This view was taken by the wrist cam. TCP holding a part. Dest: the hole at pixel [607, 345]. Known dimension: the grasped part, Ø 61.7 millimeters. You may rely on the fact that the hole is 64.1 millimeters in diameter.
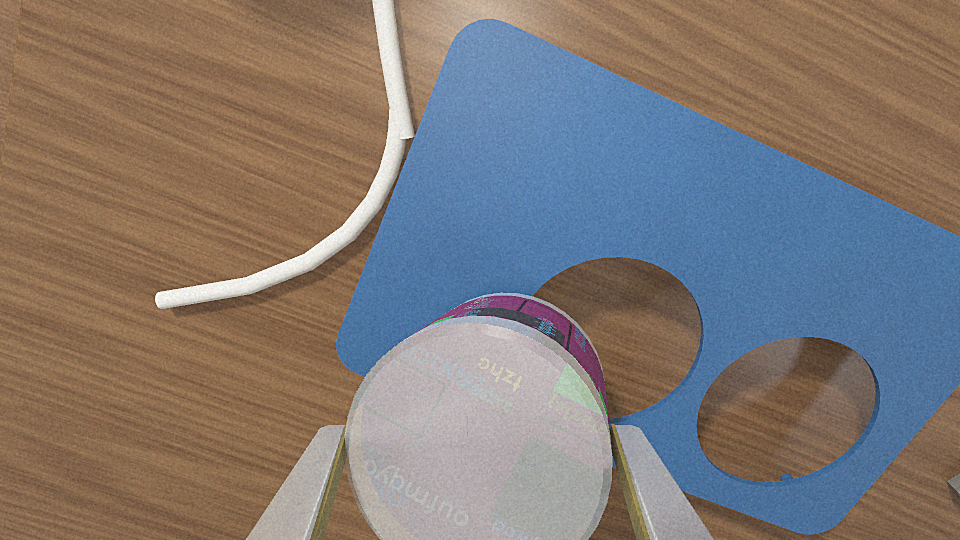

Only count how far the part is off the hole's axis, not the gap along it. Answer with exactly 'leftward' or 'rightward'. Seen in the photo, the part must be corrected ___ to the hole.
rightward
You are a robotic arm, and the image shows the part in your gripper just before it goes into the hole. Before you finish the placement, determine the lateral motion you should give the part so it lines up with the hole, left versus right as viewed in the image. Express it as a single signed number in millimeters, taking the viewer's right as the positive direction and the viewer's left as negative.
+35.0 mm
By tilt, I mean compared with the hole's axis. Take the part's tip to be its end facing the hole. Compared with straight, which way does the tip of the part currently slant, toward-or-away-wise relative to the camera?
Away from the camera
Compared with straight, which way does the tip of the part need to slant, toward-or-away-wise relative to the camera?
Toward the camera
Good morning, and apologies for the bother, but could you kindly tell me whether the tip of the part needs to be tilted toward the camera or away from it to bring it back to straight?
Toward
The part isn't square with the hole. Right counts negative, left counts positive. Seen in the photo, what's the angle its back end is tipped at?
6°
